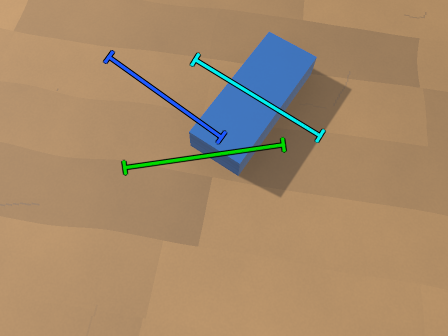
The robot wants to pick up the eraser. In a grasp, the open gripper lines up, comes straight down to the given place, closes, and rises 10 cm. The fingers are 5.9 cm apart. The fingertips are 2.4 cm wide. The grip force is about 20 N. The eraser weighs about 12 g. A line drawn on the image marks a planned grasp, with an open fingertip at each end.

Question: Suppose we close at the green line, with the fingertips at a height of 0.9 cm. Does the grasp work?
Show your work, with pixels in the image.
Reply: Open fingertips: (124, 167) and (283, 144)
Way in: clear.
The fingers overlap it by 0.3 cm from their tips.
They meet a corner or a slope.
That's too steep for friction to hold.
Answer: No
